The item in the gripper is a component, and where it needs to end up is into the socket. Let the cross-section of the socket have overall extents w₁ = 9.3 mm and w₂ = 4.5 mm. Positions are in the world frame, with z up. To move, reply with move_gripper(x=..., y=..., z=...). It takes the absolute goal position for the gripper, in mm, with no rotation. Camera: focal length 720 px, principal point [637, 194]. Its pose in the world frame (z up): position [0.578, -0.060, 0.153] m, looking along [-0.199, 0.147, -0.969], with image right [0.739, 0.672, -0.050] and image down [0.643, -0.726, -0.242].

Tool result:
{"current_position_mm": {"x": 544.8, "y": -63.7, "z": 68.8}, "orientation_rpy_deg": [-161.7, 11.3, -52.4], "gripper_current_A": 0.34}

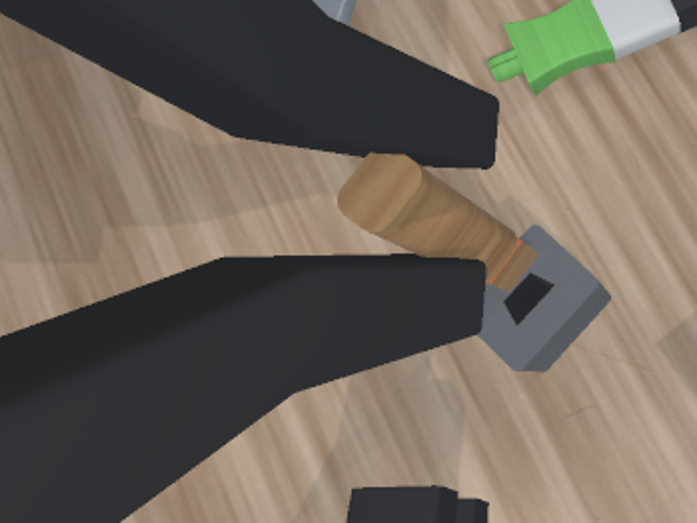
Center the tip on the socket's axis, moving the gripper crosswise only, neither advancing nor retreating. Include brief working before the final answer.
Now at {"x": 544.8, "y": -63.7, "z": 68.8}
Move by {"x": 3.4, "y": -2.8, "z": 0.0}
x: 544.8 + 3.4 = 548.2
y: -63.7 - 2.8 = -66.5
z: 68.8 + 0.0 = 68.8
=> move_gripper(x=548.2, y=-66.5, z=68.8)
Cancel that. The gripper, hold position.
move_gripper(x=544.8, y=-63.7, z=68.8)
